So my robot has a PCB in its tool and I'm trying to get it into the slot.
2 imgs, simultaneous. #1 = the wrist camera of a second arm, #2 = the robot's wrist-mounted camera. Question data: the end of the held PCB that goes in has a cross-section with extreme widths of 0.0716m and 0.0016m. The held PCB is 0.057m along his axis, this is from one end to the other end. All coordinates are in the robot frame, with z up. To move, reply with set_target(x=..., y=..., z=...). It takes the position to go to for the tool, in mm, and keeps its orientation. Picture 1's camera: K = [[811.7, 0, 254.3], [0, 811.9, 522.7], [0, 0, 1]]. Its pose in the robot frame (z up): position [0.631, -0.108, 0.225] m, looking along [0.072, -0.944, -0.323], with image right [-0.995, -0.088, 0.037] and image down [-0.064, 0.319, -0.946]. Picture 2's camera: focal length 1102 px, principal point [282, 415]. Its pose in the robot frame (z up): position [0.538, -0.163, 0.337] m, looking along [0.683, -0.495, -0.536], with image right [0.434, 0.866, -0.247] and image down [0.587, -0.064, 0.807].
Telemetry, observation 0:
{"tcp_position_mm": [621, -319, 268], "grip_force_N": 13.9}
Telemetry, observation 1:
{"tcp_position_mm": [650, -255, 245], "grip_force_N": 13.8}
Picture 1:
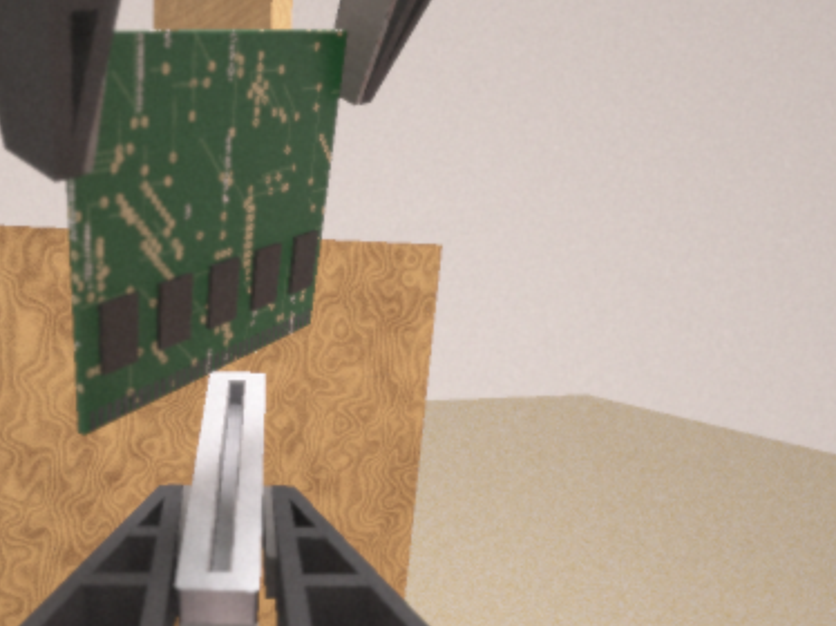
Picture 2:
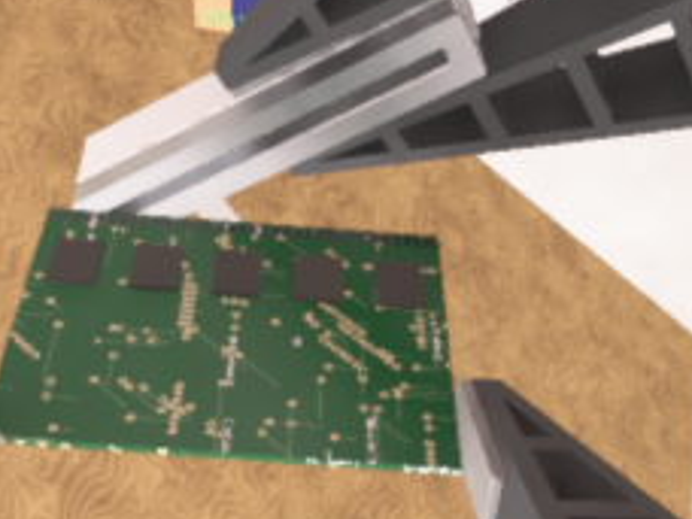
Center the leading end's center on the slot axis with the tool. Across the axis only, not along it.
set_target(x=646, y=-249, z=243)
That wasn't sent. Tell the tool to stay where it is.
set_target(x=650, y=-255, z=245)
